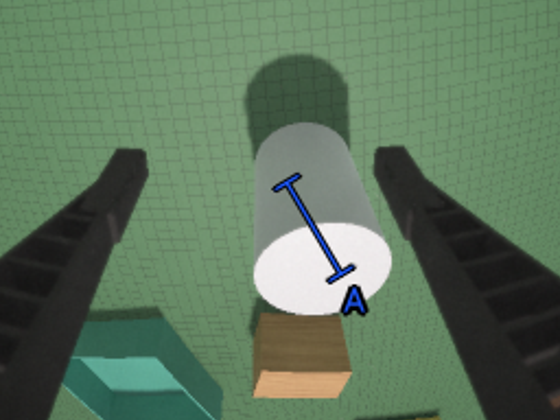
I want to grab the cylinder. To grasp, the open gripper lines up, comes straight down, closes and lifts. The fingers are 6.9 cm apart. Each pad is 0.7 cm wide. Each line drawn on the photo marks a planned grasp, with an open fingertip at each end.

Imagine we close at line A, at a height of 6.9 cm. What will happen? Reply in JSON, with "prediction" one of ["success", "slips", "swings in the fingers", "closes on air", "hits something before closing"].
{"prediction": "success"}
